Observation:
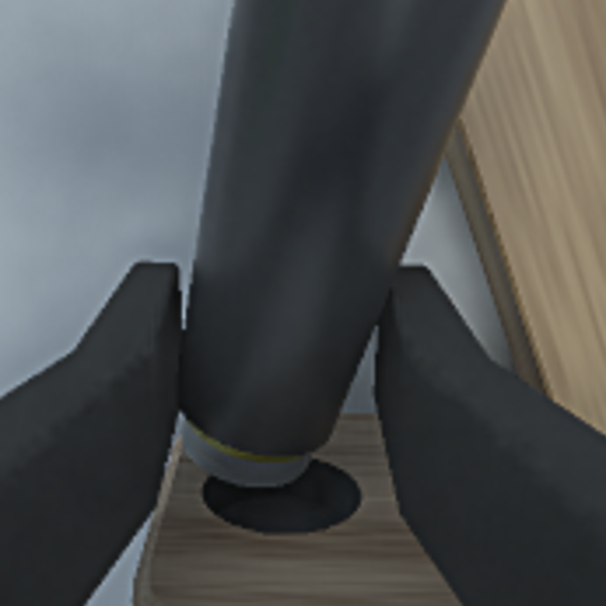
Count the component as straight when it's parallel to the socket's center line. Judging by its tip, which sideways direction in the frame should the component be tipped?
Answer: Right
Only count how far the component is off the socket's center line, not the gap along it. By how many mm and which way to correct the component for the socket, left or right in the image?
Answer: 5.5 mm right
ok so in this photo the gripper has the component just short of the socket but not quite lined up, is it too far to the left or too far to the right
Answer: too far to the left
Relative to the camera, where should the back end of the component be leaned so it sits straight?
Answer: Away from the camera
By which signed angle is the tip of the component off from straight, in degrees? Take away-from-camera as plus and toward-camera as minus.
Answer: +9.3°
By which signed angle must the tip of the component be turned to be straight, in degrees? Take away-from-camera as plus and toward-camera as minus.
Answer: -9.3°
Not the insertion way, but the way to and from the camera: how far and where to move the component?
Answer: 6.6 mm closer to the camera
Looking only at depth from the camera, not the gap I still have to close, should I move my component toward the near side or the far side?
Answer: Toward the near side.
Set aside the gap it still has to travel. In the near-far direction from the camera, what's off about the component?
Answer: It's too far from the camera.
